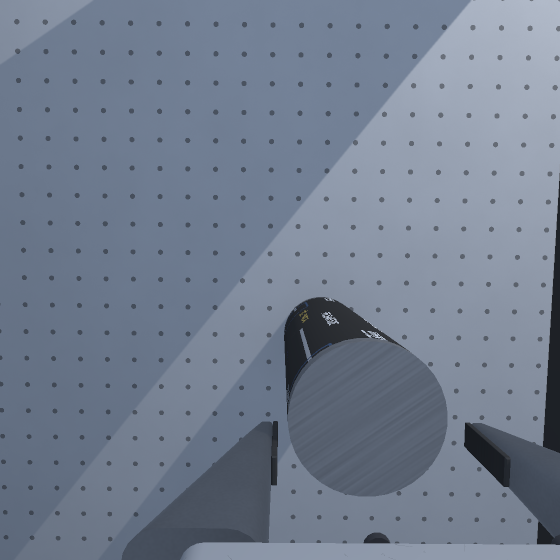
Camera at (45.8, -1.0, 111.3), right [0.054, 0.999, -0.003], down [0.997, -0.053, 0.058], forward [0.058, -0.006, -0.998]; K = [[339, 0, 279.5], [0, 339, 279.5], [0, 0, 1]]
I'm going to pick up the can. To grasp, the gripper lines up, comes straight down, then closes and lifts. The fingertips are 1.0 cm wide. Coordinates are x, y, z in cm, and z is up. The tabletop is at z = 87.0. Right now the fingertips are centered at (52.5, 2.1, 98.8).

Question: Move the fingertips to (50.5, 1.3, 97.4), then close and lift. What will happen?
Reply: It's held firmly, and lifts cleanly.
